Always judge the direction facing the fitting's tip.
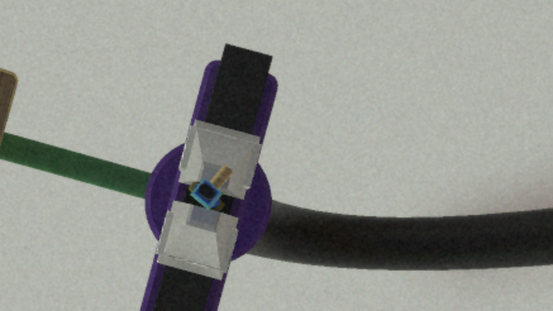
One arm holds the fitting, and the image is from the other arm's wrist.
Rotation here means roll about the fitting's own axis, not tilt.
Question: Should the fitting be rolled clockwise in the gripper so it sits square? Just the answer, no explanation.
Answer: No

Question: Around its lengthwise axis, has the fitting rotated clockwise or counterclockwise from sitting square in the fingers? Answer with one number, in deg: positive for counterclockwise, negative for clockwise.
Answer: -25
